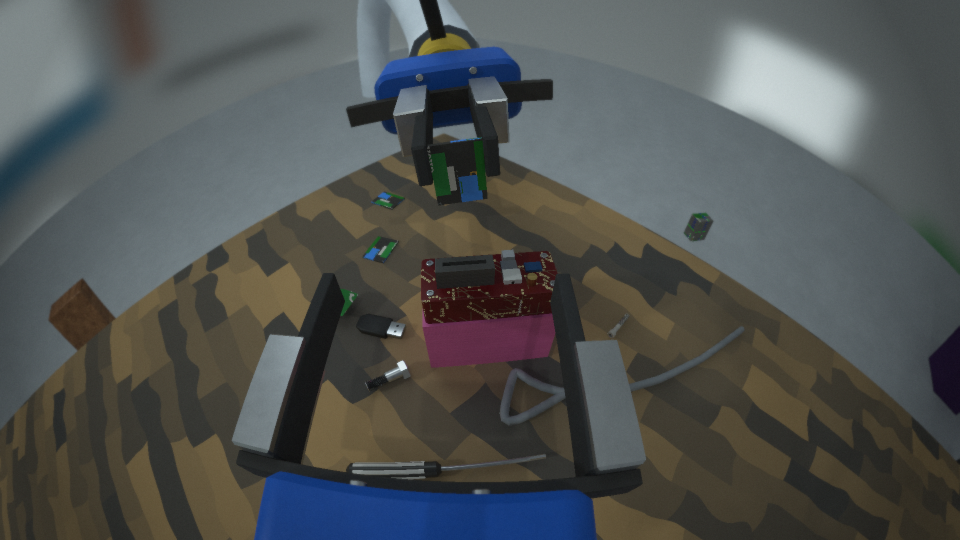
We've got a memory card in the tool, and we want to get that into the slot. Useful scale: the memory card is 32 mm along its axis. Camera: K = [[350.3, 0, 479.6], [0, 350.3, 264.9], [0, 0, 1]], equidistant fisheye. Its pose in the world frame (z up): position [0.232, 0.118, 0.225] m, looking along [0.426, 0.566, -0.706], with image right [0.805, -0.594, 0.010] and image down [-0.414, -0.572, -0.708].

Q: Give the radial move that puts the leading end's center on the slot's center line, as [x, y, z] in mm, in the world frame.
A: [0.0, 0.0, 0.0]
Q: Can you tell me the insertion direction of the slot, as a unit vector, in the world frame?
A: [0.00, 0.00, -1.00]
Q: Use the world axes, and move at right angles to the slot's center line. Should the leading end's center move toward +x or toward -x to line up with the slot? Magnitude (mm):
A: 0.0 mm
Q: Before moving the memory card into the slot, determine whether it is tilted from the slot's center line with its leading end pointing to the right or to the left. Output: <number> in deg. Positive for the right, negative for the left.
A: 5
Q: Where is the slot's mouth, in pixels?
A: [464, 262]
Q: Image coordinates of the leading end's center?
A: [462, 201]
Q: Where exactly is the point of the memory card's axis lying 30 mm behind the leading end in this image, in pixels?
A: [454, 145]
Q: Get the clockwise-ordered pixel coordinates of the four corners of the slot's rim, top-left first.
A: [442, 262], [486, 259], [486, 263], [442, 266]
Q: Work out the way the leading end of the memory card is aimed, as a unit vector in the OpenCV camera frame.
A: [0.08, 0.69, 0.71]
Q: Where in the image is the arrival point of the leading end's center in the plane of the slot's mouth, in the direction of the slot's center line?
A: [464, 262]
